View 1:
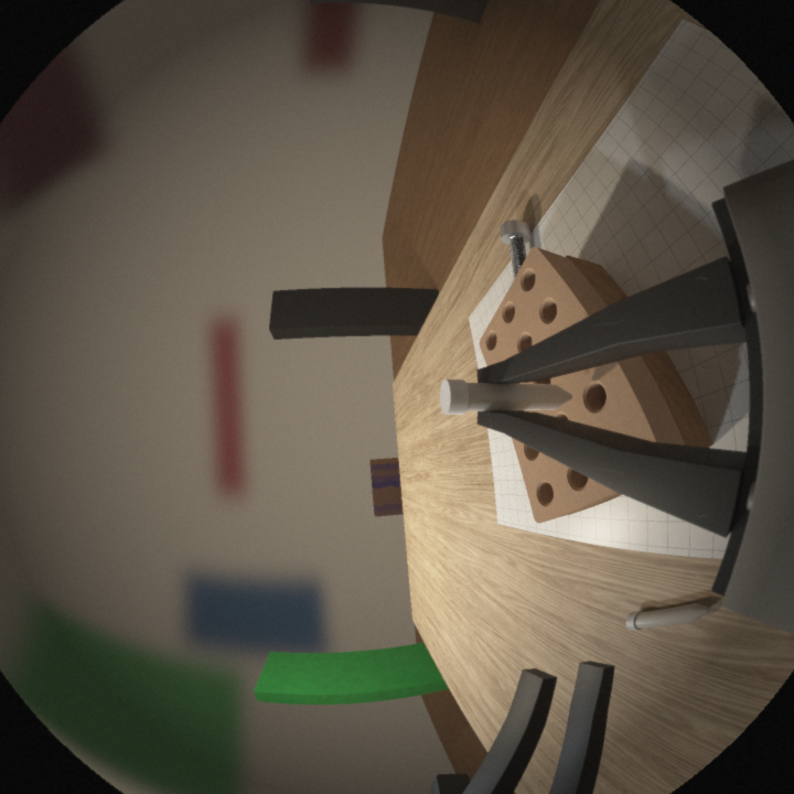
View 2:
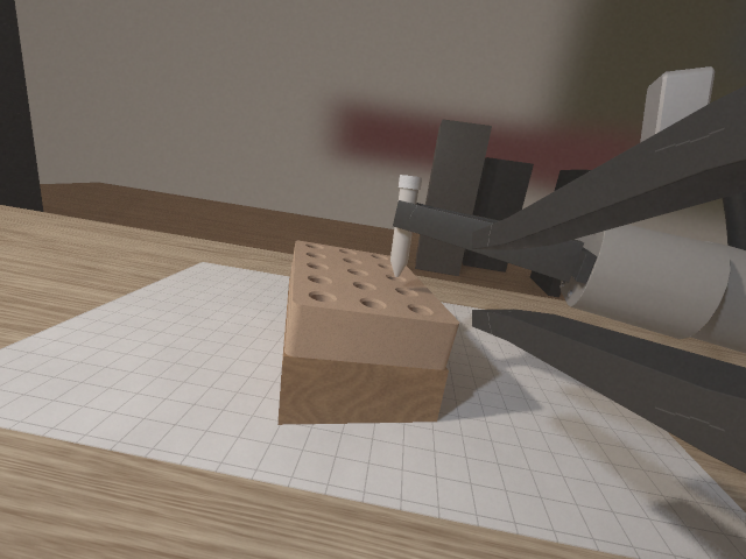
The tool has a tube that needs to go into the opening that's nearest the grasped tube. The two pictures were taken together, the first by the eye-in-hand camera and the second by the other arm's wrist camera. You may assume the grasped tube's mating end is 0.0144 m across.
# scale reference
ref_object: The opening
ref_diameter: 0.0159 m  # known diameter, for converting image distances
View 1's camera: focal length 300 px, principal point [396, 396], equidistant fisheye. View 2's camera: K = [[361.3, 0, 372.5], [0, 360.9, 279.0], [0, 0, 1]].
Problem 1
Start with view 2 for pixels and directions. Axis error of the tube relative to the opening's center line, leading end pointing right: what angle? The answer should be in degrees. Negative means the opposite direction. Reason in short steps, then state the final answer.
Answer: Leading end at [396, 276]
50 mm back along its center line: [405, 215]
If it were straight, that would be at [411, 216]
The difference has a component of 6.2 px left
At about 1.28 px/mm, that's 6.2 / 1.28 = 4.8 mm
Its tail end leans asin(4.8 / 50) = 6° that way, so its leading end points right
Answer: 6
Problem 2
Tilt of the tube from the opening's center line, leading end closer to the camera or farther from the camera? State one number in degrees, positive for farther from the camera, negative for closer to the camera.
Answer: -1
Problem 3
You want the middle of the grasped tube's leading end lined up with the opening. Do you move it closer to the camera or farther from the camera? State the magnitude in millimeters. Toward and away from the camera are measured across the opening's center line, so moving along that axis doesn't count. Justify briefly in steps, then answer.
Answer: View 2: leading end at [396, 276], opening at [406, 292]
View 1: leading end at [570, 396], opening at [594, 396]
Let g be the gap along the axis, d the offset away from view 2's camera, and s the offset to the right in view 2
s ≈ -11.0 mm
In view 2 it looks 10.3 mm out along the axis: 0.96 g + 0.29 d + 0.01 s = 10.3
In view 1 it looks 0.1 mm across the axis (down is positive): -0.97 d - 0.23 s = 0.1
Solving: g = 10.1 mm, d = 2.5 mm
Answer: Closer, 2.5 mm
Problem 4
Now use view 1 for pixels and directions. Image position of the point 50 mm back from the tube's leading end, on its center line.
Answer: [498, 397]
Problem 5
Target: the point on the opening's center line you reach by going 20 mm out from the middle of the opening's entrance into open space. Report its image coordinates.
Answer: [573, 396]
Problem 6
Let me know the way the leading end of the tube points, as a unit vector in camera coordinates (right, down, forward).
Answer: [0.99, 0.00, 0.14]
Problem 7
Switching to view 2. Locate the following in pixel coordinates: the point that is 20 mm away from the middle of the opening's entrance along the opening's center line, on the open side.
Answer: [412, 269]
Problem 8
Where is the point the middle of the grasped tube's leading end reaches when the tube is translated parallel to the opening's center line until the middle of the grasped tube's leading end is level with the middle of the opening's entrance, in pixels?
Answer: [394, 287]
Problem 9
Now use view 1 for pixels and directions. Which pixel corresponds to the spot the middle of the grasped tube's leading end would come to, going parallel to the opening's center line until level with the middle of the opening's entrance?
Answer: [581, 396]
